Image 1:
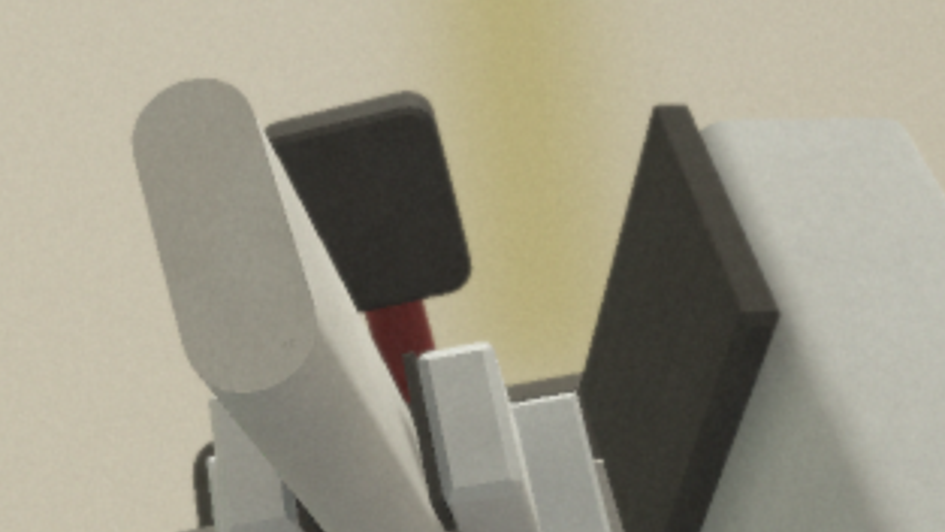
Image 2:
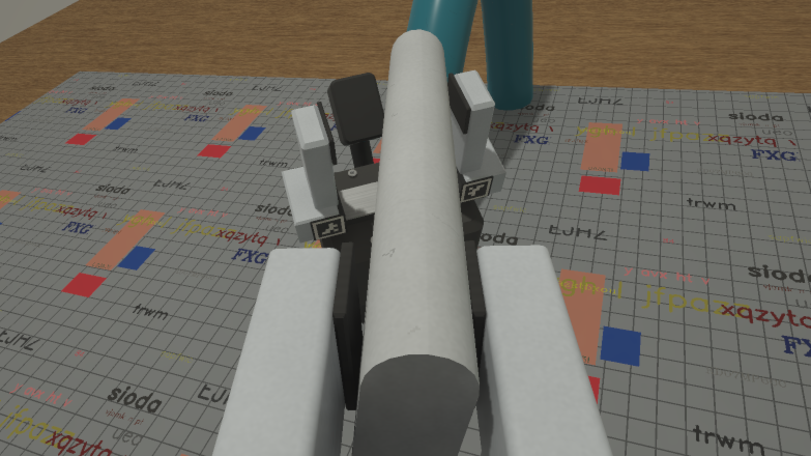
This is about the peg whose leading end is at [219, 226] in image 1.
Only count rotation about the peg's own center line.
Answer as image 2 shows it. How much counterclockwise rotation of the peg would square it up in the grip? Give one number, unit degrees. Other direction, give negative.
8
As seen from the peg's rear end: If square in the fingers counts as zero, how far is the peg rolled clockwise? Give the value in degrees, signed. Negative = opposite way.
8
